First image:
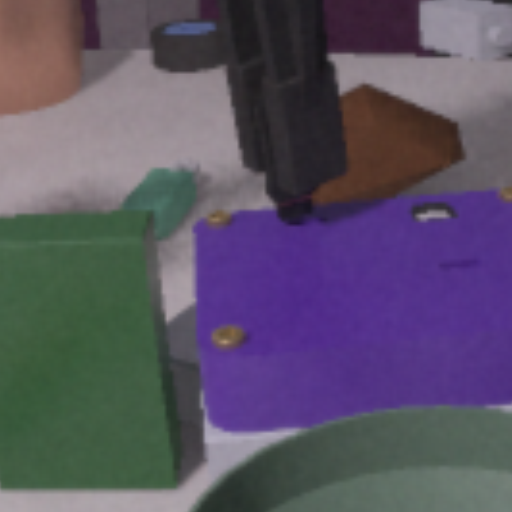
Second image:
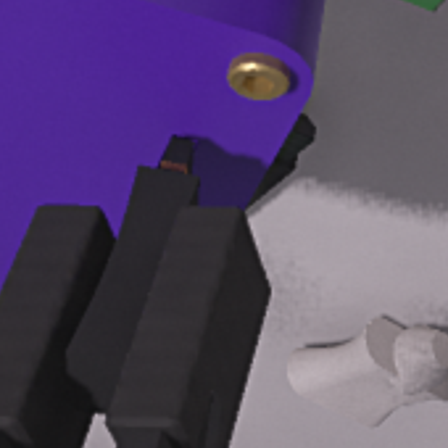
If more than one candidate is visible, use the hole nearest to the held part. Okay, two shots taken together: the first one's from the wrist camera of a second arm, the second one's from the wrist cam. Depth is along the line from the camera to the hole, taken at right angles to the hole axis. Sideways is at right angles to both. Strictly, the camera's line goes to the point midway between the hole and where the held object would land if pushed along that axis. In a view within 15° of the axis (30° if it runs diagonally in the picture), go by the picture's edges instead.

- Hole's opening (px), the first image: (306, 222)
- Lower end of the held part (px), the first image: (295, 214)
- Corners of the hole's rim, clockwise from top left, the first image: (286, 221), (324, 217), (325, 223), (287, 226)
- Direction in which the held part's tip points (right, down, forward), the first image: [0.09, 0.87, 0.49]
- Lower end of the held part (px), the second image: (182, 161)
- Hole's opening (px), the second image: (176, 157)
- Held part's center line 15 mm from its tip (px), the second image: (141, 276)
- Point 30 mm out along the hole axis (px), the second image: (122, 424)
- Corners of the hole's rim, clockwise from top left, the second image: (172, 134), (200, 141), (180, 179), (153, 173)
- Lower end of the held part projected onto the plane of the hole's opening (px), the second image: (184, 147)
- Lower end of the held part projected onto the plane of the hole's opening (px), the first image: (296, 222)

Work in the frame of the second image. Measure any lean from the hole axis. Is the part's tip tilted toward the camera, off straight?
No.

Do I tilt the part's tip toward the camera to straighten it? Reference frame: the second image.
Yes.

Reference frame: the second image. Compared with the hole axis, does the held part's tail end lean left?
Yes

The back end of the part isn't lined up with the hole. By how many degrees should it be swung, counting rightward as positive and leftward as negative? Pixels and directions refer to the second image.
+6°

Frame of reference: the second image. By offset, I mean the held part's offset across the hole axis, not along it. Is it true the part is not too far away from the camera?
Yes

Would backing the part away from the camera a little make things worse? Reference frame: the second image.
No

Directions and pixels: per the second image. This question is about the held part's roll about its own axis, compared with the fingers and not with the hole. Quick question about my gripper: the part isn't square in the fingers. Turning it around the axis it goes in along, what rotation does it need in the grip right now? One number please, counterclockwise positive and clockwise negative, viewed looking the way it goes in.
16°

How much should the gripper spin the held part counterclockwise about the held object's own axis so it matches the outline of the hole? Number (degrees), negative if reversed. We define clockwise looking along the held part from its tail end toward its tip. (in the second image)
-13

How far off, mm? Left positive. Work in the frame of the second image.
-1 mm

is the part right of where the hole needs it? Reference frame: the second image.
yes

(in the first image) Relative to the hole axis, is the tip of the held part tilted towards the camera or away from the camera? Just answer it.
Away
